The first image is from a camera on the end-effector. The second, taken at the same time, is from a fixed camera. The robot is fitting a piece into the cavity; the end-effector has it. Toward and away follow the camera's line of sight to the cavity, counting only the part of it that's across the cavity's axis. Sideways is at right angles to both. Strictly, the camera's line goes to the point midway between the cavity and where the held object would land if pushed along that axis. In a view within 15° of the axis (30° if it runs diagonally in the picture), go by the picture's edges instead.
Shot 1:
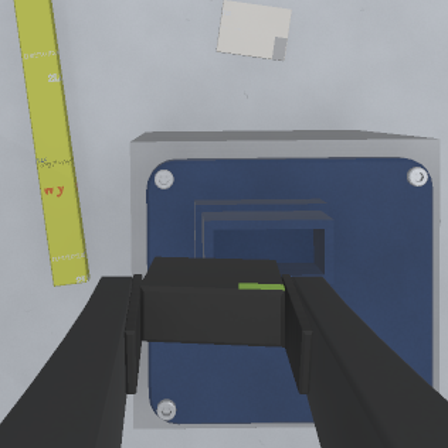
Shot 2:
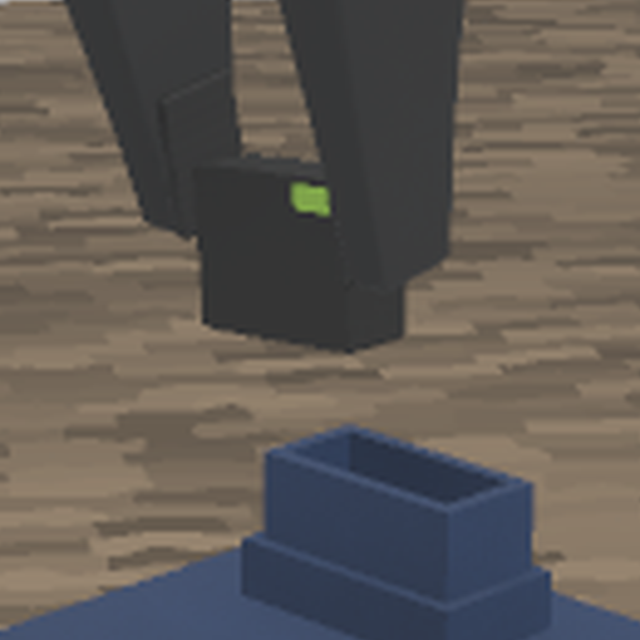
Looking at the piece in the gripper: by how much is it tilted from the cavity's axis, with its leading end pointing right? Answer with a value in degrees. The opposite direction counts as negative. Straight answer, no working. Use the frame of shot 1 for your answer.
5.0
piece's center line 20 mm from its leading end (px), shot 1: (211, 312)
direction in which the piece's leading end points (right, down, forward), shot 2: [0.05, 0.94, 0.33]
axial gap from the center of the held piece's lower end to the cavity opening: 16 mm
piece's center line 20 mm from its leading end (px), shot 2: (295, 188)
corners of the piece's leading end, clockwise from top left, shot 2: (212, 329), (261, 316), (398, 340), (349, 354)
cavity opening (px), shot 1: (269, 252)

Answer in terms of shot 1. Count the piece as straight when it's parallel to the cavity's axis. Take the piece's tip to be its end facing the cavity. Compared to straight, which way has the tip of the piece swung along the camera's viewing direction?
Away from the camera

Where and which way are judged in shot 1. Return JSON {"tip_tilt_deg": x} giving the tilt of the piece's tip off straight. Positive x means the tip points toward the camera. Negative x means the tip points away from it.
{"tip_tilt_deg": -2.3}
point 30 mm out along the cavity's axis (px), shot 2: (401, 250)
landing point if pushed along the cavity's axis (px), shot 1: (210, 261)

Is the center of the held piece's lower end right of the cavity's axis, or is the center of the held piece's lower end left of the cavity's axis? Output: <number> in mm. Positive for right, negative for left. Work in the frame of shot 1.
-15

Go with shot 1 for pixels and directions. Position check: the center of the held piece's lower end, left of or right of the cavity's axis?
left
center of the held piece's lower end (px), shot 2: (304, 335)
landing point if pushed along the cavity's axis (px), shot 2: (303, 444)
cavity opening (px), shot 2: (397, 466)
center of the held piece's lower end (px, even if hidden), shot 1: (214, 280)

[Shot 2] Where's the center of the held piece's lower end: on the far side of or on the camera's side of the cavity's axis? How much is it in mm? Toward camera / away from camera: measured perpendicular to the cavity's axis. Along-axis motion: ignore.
far side, 9 mm

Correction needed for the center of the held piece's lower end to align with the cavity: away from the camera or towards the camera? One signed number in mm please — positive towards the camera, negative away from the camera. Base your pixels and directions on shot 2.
9
